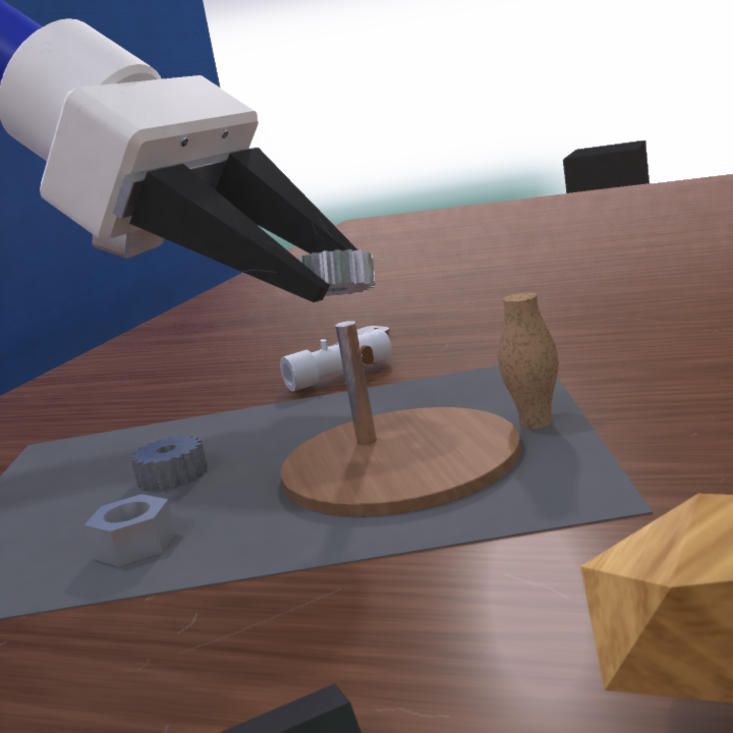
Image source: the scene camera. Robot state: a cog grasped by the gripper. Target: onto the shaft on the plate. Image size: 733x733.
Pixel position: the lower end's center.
(336, 289)

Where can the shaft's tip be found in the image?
(345, 323)

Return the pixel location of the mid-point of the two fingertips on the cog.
(344, 283)

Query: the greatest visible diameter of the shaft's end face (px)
21 px

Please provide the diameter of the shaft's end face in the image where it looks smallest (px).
5 px

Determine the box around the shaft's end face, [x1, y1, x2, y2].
[335, 320, 355, 326]

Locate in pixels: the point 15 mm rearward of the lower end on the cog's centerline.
(334, 258)

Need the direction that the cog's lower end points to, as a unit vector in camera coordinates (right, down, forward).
[0.09, 0.99, -0.08]

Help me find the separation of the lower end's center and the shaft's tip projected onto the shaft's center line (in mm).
17.5 mm

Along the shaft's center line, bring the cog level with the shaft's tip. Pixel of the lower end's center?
(343, 324)

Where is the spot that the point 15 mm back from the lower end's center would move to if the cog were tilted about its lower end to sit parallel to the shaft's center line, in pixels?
(331, 258)

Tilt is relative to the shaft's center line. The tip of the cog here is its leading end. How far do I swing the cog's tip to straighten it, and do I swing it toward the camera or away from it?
21°, away from the camera

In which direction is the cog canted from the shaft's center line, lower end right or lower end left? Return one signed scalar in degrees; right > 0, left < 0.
-5

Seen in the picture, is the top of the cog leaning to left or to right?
right

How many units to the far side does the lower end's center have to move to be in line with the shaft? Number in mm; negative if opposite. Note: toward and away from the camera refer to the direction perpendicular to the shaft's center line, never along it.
+0.5

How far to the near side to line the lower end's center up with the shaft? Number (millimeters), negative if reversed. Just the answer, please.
-0.5
